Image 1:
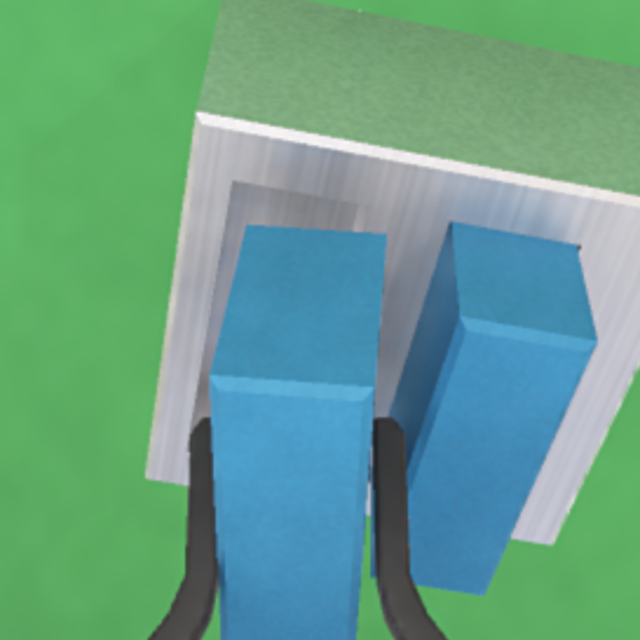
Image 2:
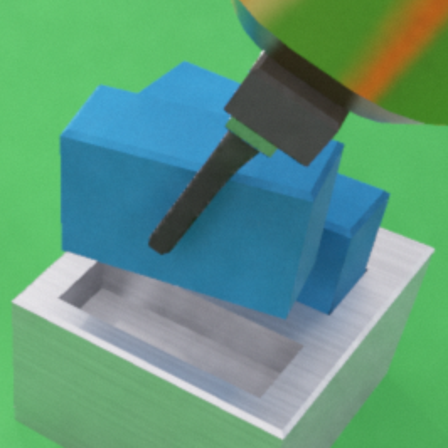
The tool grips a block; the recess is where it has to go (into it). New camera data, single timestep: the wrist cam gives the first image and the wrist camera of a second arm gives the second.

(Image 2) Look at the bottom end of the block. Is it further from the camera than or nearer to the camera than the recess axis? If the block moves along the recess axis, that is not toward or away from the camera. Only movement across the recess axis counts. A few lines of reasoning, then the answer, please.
Image 2: leading end at (184, 260), recess at (176, 321)
Image 1: leading end at (312, 377), recess at (269, 339)
Let g be the gap along the axis, d the offset away from image 2's camera, and s the offset to the right in image 2
s ≈ -0.2 mm
In image 2 it looks 11.1 mm out along the axis: 0.72 g + 0.69 d = 11.1
In image 1 it looks 5.6 mm across the axis (right is positive): 0.93 d + 0.36 s = 5.6
Solving: g = 9.6 mm, d = 6.1 mm
Answer: further
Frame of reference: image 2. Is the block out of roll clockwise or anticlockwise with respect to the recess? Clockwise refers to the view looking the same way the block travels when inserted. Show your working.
Across its leading end, its midline runs from (83, 230) to (294, 293)
Matched to the recess, that would run from (92, 219) to (285, 305)
So it's rolled about 10° anticlockwise
Answer: anticlockwise
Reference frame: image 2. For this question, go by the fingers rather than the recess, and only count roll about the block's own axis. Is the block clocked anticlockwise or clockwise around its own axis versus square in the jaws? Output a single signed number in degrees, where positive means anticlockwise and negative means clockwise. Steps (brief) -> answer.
Across its leading end, its midline runs from (83, 230) to (294, 293)
Square in the fingers, that would run from (82, 231) to (294, 292)
So it's rolled about 1° clockwise
Answer: -1
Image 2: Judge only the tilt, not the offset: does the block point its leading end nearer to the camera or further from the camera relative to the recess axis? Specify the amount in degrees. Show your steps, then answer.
If it were straight, the block would be seen about 49° from end-on
It's seen about 47° from end-on
Its tail end leans 49 - 47 = 2° nearer to the camera, so its leading end points further from the camera
Answer: 2 degrees further
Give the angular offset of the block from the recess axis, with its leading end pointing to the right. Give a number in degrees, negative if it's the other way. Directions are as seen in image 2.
1
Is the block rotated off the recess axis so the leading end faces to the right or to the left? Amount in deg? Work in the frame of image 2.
1 degree right
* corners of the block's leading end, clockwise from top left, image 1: (256, 227), (378, 235), (359, 502), (258, 494)
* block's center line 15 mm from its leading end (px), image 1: (300, 463)
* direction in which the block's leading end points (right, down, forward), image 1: [0.10, -0.66, 0.74]
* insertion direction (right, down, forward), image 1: [0.05, -0.67, 0.74]
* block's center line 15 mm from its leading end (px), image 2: (192, 196)
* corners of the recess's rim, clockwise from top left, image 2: (57, 298), (104, 254), (304, 345), (260, 398)
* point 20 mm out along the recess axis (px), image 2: (189, 237)
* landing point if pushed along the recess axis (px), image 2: (178, 298)
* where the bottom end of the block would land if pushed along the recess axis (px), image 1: (315, 329)
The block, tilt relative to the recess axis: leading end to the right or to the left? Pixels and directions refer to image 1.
right
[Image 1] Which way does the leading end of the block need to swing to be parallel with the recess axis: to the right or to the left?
left
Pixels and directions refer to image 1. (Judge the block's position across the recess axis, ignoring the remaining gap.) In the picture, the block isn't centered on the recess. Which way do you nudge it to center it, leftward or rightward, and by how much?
Leftward, 5.6 mm
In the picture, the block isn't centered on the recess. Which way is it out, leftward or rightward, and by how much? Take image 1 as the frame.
Rightward, 5.6 mm
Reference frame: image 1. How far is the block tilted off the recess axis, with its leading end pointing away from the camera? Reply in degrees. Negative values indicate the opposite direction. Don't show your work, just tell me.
0
